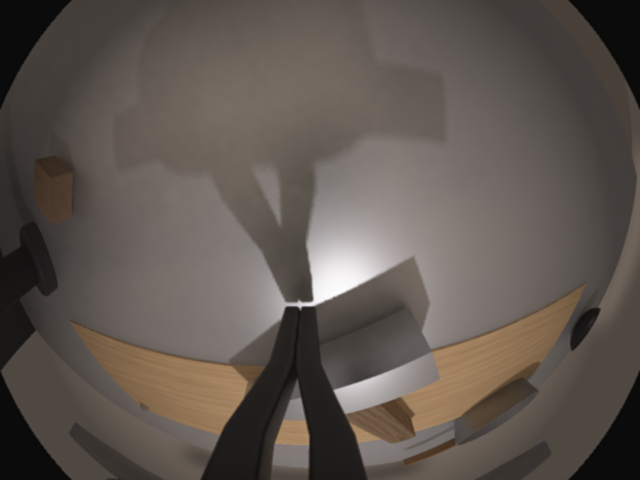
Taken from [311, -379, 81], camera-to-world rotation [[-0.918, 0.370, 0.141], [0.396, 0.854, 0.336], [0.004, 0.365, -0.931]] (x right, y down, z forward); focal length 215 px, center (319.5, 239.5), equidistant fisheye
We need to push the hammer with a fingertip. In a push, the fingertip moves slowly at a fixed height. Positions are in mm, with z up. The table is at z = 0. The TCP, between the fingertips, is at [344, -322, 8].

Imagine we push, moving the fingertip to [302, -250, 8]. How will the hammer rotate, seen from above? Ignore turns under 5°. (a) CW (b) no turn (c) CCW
a

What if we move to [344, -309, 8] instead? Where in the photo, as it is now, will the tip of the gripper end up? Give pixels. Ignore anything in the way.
[313, 335]
